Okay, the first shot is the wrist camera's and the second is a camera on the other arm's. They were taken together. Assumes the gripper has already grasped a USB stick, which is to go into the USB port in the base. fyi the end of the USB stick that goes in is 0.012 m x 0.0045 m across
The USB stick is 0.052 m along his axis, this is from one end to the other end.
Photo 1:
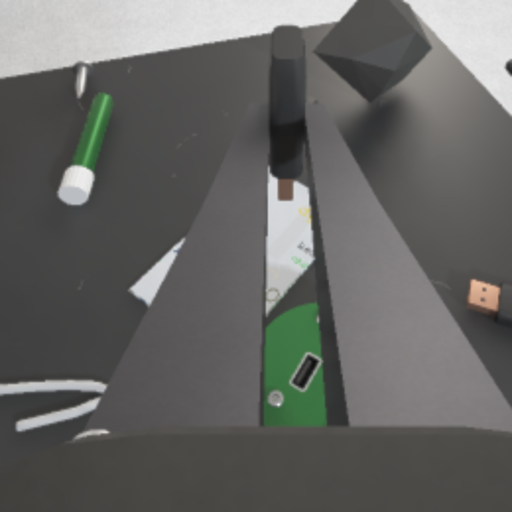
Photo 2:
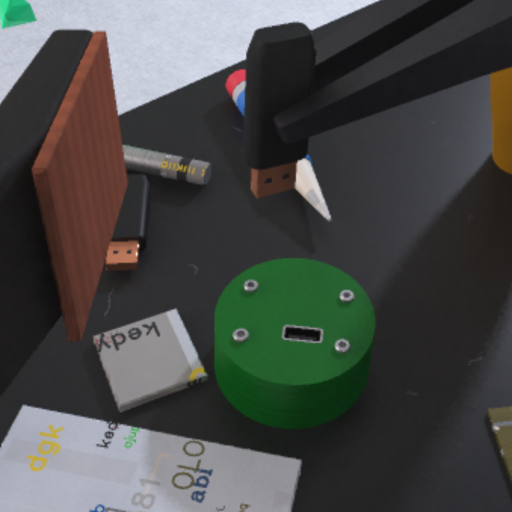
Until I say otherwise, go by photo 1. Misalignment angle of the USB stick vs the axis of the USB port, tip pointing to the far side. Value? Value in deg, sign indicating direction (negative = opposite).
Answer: 1
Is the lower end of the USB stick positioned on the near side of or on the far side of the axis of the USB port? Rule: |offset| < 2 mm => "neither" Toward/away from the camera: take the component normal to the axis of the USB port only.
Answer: far side
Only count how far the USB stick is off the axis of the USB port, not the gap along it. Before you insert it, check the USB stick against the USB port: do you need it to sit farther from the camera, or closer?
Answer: Closer
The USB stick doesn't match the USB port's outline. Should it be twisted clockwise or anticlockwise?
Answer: clockwise
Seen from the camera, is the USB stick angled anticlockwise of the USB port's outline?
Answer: Yes
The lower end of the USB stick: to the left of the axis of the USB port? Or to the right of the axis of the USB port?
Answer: left
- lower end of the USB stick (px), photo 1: [285, 185]
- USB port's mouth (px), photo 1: [305, 371]
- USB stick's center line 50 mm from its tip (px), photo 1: [287, 48]
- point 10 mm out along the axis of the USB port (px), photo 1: [306, 357]
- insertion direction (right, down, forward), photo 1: [-0.01, 0.77, 0.64]
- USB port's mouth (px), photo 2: [302, 334]
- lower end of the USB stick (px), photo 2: [273, 188]
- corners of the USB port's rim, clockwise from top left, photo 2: [285, 326], [321, 330], [319, 341], [283, 337]
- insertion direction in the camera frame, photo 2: [-0.07, 0.83, 0.55]
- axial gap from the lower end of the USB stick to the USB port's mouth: 79.1 mm
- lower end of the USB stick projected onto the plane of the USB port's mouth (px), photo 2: [265, 369]
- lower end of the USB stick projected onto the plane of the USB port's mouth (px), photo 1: [282, 326]
